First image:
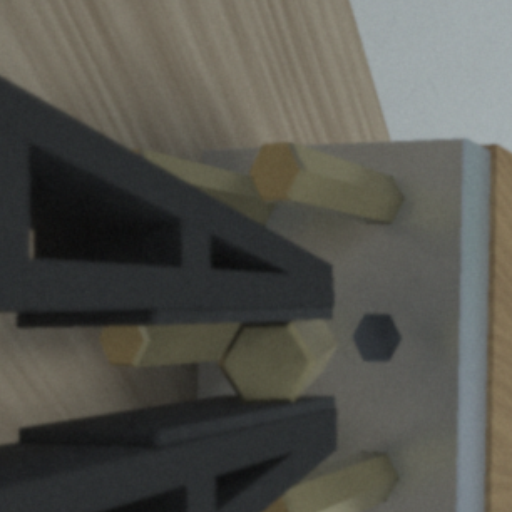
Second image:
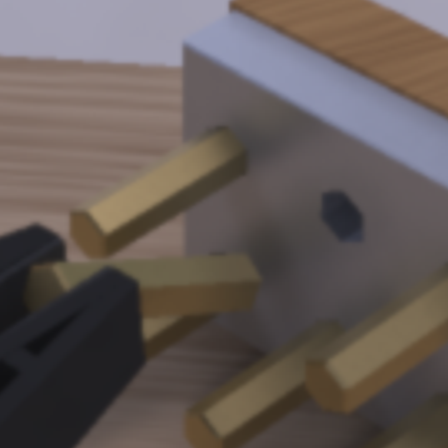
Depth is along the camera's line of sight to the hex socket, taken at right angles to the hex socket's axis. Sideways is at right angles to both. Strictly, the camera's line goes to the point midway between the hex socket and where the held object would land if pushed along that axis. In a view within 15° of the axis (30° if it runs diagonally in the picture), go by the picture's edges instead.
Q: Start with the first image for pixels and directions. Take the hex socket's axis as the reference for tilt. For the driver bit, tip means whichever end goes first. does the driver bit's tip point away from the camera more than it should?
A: yes
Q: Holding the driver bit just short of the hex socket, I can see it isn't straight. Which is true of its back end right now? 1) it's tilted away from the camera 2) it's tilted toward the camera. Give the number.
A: 2
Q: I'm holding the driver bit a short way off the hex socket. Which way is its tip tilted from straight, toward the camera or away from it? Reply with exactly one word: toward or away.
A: away
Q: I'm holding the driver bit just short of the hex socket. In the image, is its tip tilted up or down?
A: Up
